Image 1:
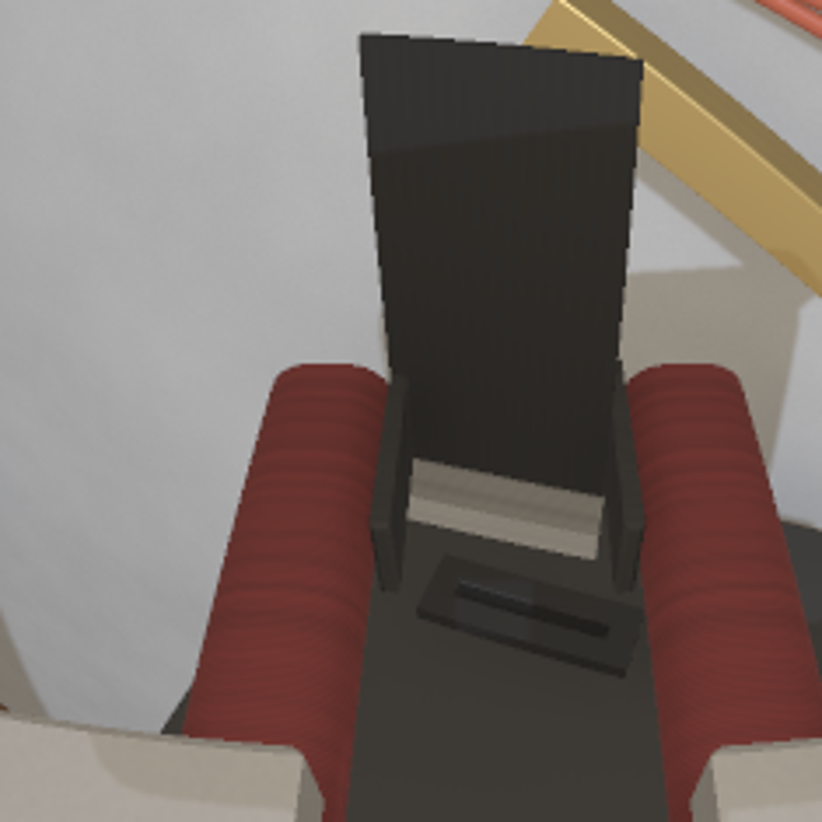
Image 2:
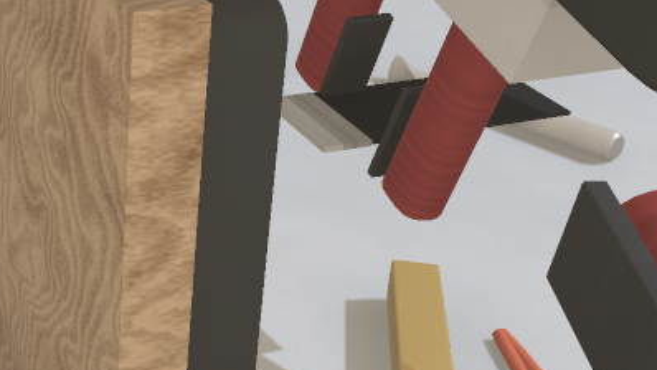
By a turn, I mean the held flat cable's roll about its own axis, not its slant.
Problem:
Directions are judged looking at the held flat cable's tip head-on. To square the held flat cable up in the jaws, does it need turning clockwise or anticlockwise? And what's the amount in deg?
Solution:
15.8 deg clockwise
